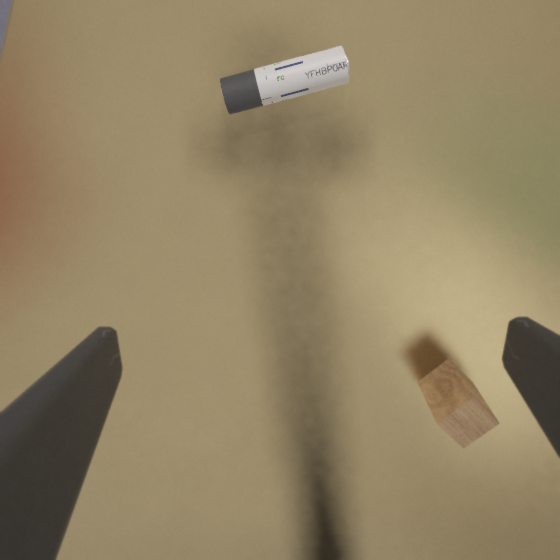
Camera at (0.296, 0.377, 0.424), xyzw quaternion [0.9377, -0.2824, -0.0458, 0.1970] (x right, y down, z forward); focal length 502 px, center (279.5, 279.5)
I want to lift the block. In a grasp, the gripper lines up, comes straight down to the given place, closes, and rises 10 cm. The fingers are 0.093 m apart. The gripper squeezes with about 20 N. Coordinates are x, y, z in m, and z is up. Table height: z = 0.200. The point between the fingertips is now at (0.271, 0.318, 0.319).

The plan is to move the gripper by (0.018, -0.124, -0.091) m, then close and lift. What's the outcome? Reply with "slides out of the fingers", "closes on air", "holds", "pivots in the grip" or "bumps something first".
holds

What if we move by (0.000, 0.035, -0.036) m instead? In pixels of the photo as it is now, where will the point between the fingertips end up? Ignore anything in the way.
(238, 192)

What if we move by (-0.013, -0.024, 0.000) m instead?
(318, 436)

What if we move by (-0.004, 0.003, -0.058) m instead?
(285, 258)

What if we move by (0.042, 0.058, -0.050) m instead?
(318, 28)
